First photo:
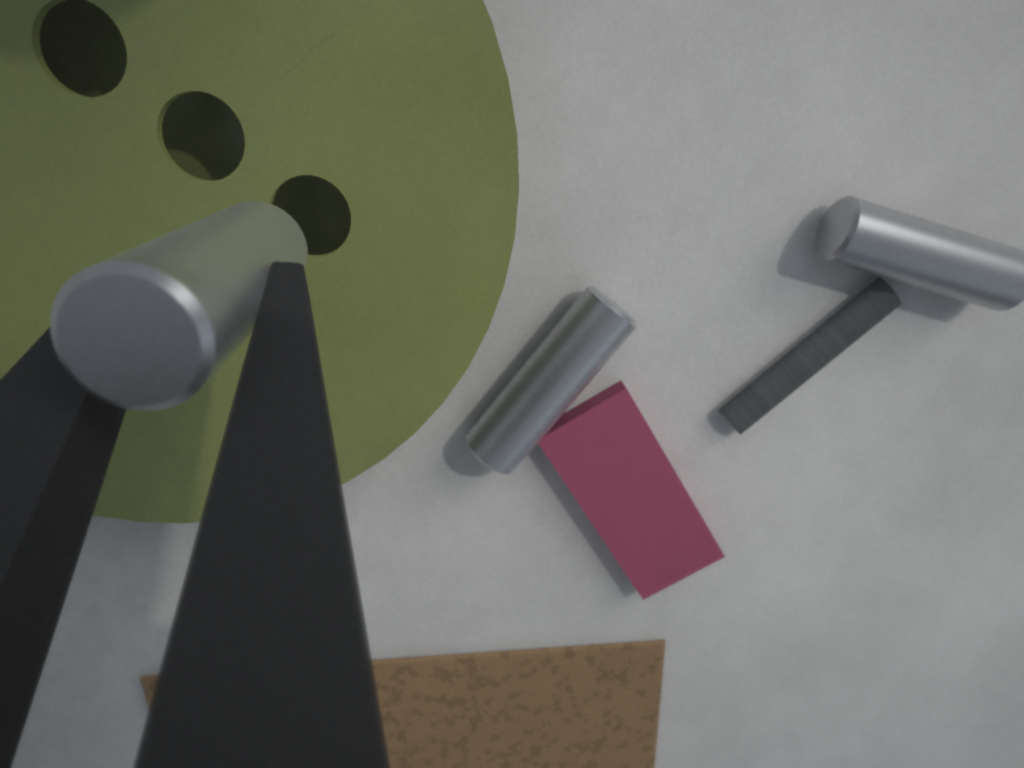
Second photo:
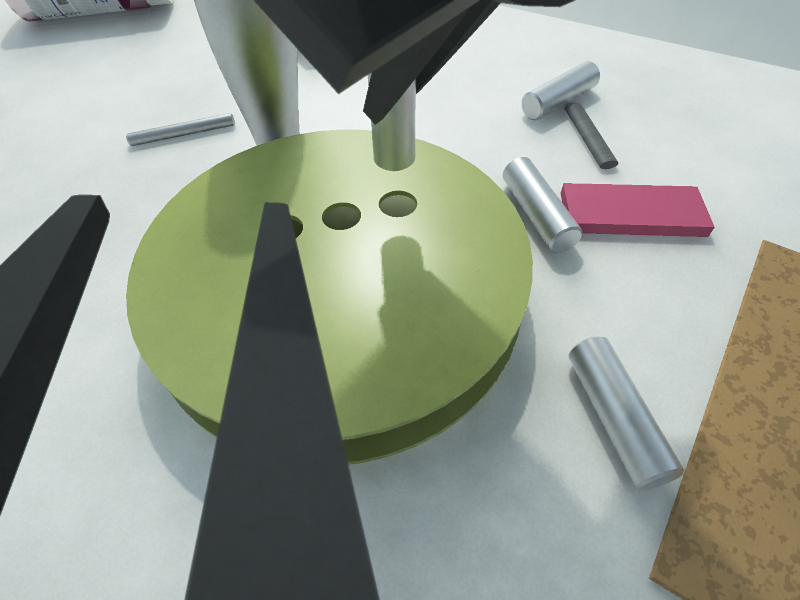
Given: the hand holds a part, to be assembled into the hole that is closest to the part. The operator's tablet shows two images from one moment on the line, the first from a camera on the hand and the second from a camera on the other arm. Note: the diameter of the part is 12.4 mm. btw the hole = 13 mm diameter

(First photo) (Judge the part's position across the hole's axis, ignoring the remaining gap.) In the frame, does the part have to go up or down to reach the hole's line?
It has to go up in the frame.
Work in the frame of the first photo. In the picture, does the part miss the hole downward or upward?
It misses downward in the picture.
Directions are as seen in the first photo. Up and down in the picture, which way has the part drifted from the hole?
Down
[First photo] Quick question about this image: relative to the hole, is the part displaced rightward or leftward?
It's displaced leftward.
